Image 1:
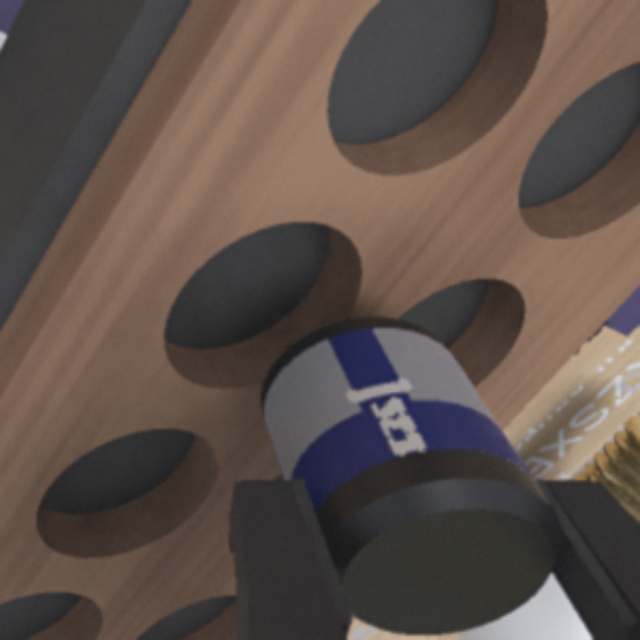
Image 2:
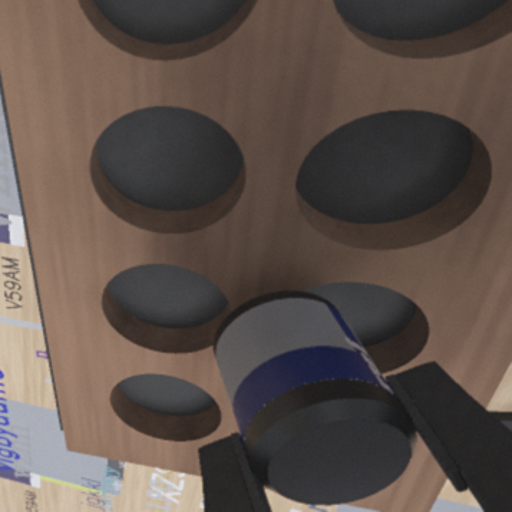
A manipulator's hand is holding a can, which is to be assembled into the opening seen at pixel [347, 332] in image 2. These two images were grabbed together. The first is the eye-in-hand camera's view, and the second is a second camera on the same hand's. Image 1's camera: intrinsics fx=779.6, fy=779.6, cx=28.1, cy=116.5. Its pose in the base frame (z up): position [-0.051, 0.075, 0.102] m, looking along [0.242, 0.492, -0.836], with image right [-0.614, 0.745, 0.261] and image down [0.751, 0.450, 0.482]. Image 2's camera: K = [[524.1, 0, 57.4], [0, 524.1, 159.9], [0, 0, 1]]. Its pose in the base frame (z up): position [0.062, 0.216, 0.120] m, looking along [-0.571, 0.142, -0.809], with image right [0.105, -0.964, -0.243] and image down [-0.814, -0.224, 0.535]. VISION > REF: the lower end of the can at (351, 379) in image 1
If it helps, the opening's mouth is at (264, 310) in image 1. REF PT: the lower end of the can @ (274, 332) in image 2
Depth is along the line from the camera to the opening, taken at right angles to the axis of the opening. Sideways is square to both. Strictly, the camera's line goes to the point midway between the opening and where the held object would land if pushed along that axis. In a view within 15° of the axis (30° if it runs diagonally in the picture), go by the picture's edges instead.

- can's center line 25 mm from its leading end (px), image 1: (432, 547)
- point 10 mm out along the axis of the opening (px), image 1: (305, 364)
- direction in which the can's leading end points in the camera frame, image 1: [0.00, -0.46, 0.89]
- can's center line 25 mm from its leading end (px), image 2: (329, 445)
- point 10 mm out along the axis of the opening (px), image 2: (357, 372)
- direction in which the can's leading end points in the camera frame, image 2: [0.00, -0.46, 0.89]
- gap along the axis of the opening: 5.9 mm
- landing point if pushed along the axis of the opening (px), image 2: (271, 311)
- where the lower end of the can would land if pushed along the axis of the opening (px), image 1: (326, 348)
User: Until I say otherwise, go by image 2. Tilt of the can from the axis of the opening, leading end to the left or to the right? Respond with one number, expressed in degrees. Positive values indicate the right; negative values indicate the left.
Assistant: -15
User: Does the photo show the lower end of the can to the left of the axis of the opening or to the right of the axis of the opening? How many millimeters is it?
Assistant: left, 14.0 mm
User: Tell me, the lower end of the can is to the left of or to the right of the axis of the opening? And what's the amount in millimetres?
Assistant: left, 14.0 mm
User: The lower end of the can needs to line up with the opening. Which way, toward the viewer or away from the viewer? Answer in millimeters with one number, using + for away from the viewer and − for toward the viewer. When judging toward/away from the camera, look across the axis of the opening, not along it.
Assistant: 7.7
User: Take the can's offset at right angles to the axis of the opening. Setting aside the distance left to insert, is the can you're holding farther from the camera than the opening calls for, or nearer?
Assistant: Nearer
